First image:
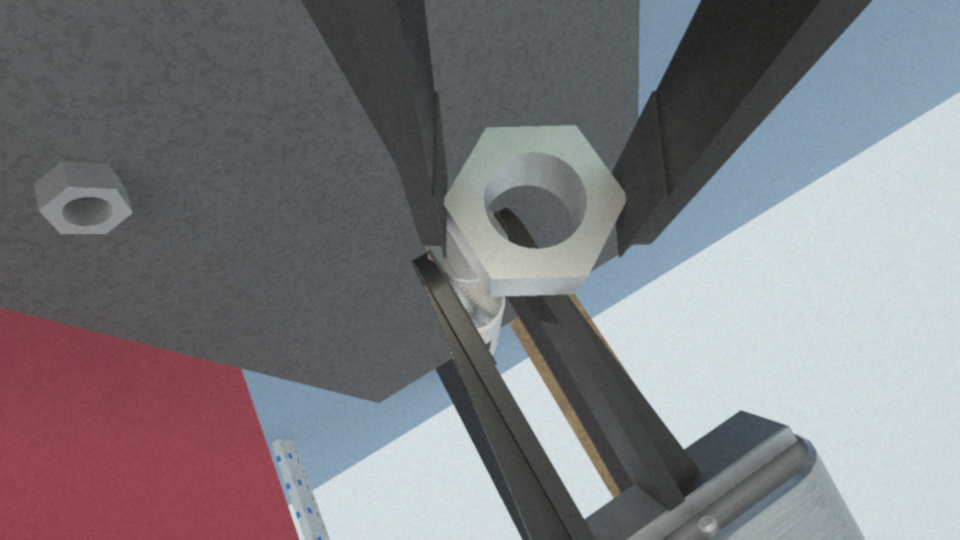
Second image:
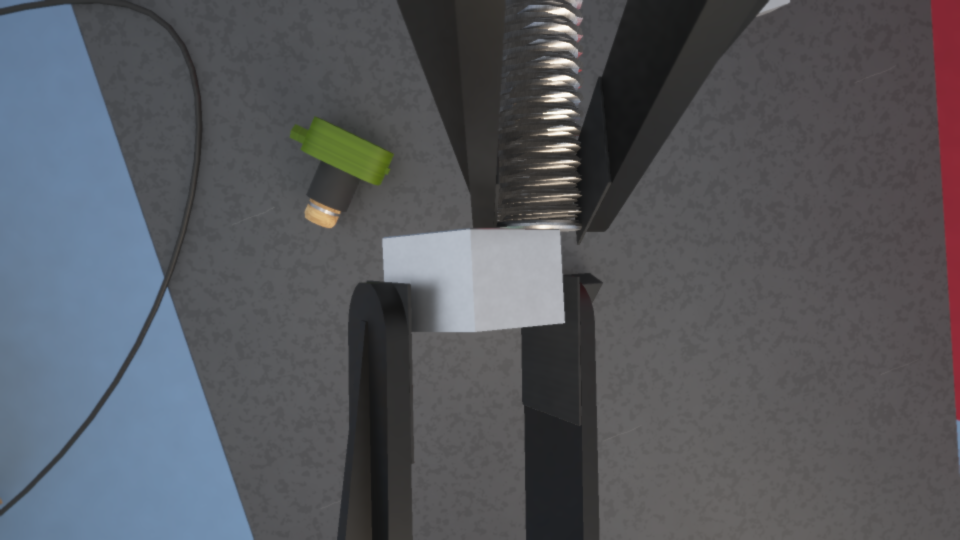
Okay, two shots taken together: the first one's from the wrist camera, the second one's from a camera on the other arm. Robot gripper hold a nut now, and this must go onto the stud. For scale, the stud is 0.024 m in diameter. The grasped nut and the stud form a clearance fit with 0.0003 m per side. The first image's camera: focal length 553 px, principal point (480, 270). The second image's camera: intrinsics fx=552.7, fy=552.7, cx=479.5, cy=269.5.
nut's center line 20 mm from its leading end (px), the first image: (535, 200)

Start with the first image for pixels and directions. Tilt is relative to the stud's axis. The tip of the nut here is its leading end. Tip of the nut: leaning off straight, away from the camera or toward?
Away

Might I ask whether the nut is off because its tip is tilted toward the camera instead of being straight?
No
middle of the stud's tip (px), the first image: (469, 242)
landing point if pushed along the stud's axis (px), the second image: (471, 230)
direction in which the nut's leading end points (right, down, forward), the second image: [-0.05, -1.00, 0.02]
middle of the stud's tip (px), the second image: (536, 230)
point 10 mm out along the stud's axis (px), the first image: (468, 228)
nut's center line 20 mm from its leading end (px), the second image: (476, 321)
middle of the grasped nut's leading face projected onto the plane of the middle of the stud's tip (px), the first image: (527, 229)
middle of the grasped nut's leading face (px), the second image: (471, 237)
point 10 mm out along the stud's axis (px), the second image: (536, 271)

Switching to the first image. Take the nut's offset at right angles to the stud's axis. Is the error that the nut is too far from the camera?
Yes

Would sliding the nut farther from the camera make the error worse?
Yes
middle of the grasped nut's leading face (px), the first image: (527, 226)

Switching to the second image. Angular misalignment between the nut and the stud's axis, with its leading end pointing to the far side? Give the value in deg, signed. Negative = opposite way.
3
